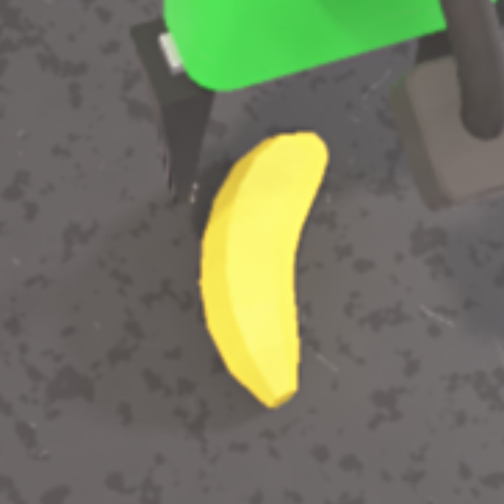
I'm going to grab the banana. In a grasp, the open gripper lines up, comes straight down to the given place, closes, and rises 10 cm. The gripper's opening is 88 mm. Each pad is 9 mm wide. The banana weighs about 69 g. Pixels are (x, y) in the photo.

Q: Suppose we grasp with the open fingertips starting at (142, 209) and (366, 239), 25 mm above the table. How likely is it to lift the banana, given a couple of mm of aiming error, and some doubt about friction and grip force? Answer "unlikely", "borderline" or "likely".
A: borderline
